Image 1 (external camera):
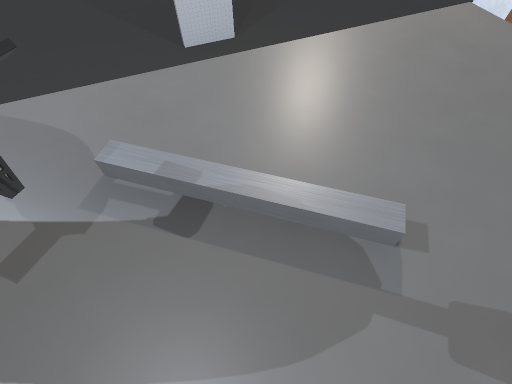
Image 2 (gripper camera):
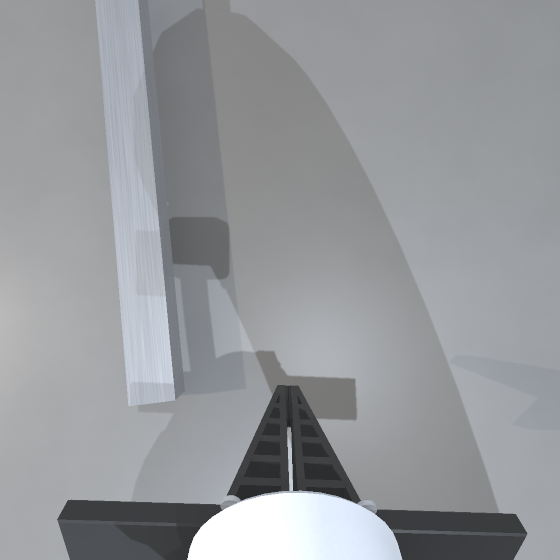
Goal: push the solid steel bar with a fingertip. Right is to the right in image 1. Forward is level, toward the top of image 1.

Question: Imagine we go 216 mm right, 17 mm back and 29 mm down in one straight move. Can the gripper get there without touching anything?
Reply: Yes
